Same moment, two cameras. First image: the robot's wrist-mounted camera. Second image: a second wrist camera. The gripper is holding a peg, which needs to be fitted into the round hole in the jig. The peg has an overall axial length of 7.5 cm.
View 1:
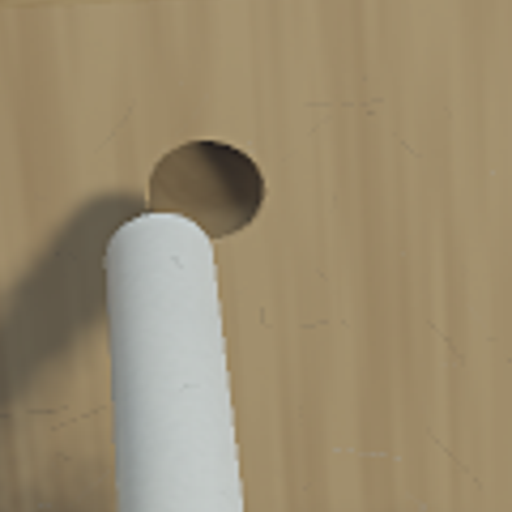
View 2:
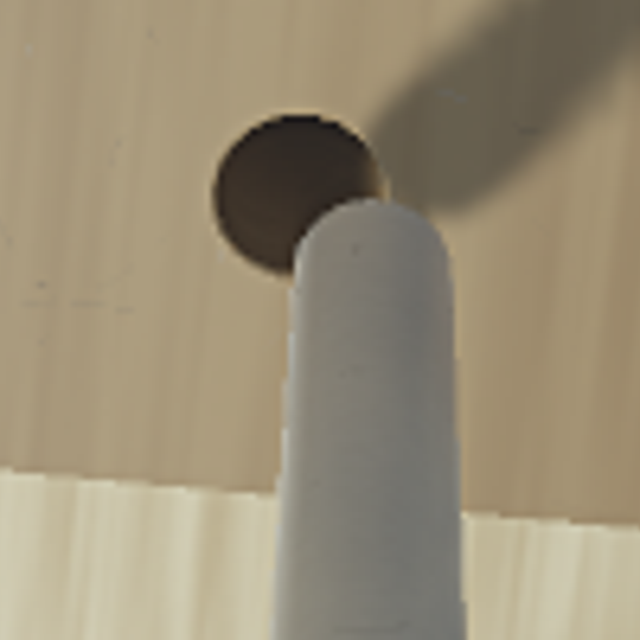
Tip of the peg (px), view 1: [159, 259]
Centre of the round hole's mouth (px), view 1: [205, 192]
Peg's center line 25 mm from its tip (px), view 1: [178, 489]
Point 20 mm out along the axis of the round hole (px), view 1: [208, 353]
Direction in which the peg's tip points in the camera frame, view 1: [-0.06, -0.39, 0.92]
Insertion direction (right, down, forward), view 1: [0.00, -0.39, 0.92]
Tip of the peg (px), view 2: [373, 275]
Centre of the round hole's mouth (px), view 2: [299, 196]
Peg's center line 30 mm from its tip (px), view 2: [369, 566]
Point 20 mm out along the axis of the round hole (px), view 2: [311, 367]
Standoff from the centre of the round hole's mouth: 8.7 mm
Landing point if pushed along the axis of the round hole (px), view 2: [364, 205]
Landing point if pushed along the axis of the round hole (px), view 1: [160, 193]

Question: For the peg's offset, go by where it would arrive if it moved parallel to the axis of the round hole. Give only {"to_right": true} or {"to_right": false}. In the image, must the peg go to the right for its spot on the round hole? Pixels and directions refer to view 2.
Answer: {"to_right": false}

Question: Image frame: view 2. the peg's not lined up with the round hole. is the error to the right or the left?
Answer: to the right

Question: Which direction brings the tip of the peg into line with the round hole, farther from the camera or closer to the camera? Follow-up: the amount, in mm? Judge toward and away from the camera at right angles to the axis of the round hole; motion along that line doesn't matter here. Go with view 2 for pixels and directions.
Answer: Closer, 0.8 mm

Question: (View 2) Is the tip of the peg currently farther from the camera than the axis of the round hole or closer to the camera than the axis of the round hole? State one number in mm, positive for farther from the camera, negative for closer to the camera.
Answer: 0.8

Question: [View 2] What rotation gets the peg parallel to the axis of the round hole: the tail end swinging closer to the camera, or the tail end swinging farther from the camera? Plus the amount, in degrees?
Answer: Farther, 1 degree

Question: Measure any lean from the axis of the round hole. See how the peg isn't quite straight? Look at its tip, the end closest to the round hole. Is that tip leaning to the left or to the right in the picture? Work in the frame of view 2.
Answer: Right

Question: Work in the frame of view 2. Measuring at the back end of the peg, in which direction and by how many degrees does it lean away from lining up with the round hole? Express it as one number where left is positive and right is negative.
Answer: +3°
